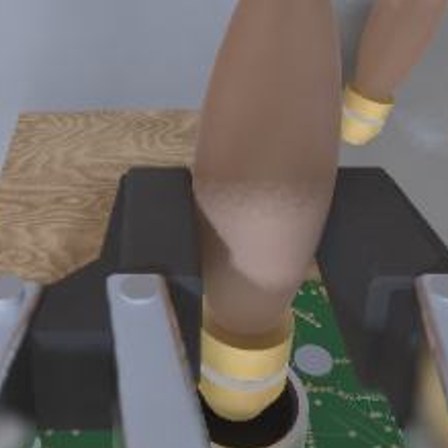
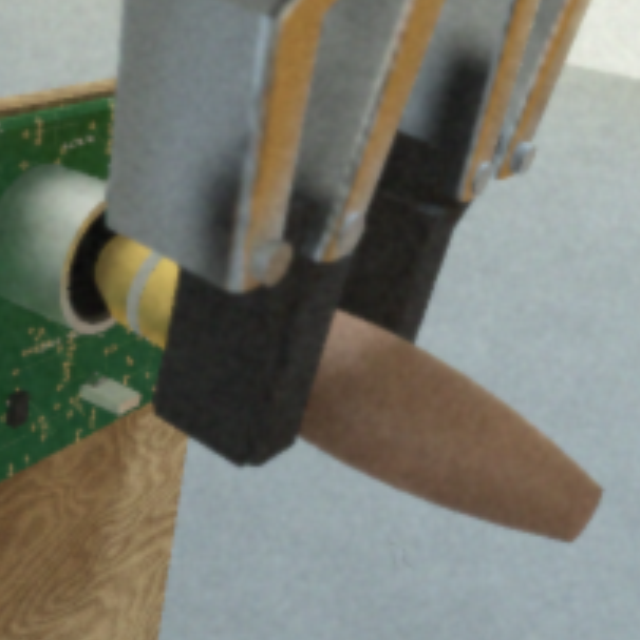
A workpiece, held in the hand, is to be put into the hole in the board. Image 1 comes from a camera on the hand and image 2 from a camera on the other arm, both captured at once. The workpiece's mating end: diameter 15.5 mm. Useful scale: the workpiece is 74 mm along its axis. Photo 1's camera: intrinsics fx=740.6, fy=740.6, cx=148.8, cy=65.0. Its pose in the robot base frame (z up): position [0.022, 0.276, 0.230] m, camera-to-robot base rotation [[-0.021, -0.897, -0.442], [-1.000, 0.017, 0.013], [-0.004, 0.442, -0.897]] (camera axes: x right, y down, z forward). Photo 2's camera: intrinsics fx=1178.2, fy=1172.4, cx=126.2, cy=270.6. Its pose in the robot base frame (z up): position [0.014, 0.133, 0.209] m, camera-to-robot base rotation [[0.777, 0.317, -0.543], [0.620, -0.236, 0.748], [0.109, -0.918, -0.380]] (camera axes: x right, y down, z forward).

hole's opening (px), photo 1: (240, 398)
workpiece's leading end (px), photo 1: (234, 396)
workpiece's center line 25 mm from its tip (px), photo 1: (250, 274)
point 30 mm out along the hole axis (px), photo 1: (247, 258)
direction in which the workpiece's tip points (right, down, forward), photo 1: [-0.05, 0.92, 0.38]
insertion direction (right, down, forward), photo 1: [0.02, 0.90, 0.44]
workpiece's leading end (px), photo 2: (118, 262)
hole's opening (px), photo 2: (110, 263)
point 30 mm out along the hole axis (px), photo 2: (281, 332)
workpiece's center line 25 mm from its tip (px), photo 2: (248, 332)
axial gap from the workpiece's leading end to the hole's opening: 0.6 mm
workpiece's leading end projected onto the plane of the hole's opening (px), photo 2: (114, 260)
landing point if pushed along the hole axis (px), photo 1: (234, 399)

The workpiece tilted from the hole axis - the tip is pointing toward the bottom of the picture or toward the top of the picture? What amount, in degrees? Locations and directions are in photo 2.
up, 5°

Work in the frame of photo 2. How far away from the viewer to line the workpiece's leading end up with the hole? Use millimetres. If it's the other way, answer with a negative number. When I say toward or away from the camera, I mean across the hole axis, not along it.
-0.8

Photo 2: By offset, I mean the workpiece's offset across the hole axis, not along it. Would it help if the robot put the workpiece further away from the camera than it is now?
No

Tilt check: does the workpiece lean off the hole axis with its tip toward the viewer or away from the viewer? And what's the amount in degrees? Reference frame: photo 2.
away, 2°

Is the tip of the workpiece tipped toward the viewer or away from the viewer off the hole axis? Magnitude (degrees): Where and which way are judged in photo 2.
away, 2°

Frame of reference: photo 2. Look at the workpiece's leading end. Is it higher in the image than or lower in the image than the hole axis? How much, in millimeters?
higher, 0.6 mm
